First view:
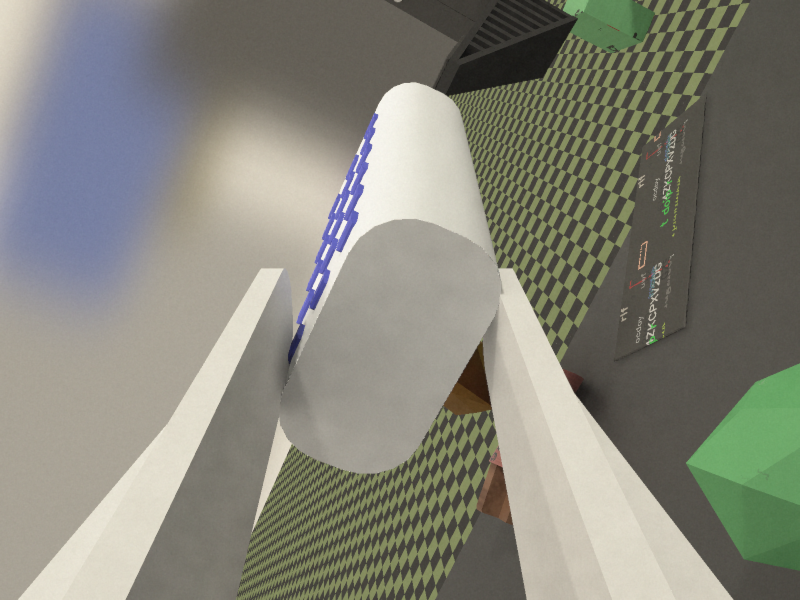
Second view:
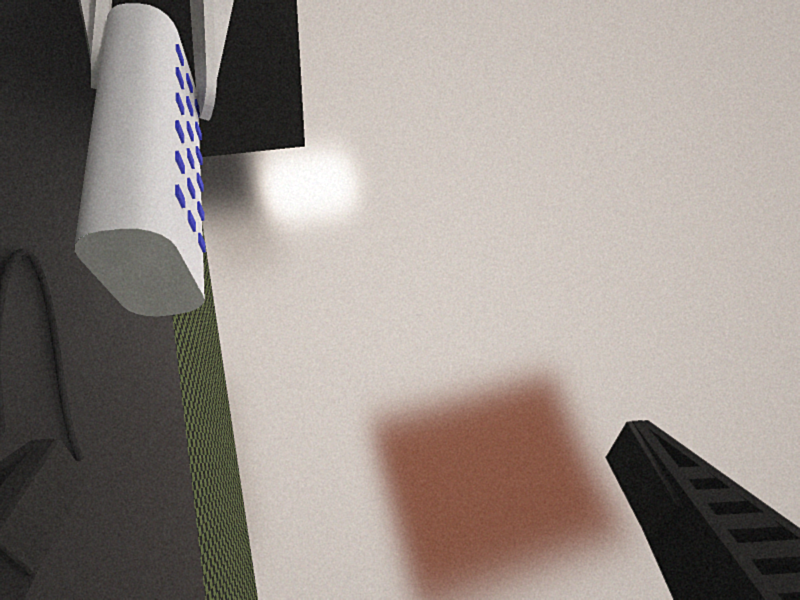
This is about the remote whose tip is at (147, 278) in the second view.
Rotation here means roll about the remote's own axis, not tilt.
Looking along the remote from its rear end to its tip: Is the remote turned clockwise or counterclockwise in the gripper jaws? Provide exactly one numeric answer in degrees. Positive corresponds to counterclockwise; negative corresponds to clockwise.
-25
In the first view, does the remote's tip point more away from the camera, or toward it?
away
